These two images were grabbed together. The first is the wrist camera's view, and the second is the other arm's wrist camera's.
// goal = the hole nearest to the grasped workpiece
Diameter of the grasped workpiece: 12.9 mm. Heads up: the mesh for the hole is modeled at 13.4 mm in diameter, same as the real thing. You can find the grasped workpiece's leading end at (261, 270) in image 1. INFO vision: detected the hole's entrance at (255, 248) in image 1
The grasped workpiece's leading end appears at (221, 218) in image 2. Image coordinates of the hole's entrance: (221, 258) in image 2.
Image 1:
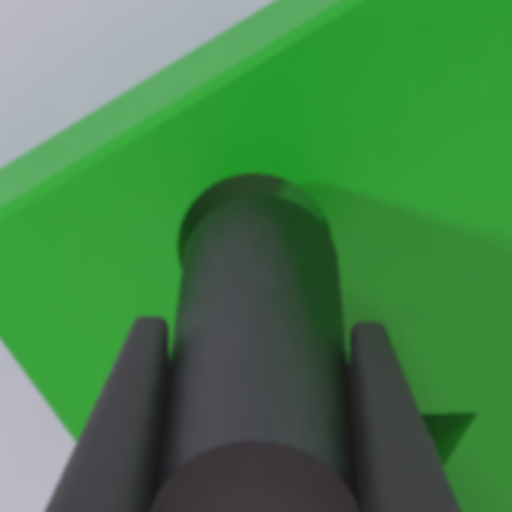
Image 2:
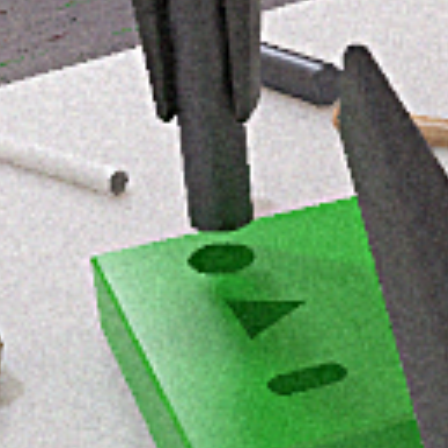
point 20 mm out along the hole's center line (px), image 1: (252, 331)
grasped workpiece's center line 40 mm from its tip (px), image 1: (256, 478)
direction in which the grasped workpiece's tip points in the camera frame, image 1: [-0.03, -0.44, 0.90]
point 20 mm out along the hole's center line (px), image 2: (211, 165)
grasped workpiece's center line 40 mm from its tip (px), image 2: (201, 23)
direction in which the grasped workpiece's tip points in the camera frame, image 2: [0.09, 0.91, 0.40]
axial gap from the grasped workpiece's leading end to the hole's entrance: 8 mm
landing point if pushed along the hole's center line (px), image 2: (225, 256)
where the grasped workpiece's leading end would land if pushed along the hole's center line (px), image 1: (261, 238)
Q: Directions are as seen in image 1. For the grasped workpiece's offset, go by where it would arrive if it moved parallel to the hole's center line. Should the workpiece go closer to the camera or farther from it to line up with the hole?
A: Farther
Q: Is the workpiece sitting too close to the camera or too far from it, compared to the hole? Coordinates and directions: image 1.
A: Too close
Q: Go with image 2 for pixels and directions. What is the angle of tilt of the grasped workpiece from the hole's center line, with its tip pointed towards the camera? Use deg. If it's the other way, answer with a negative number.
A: 0
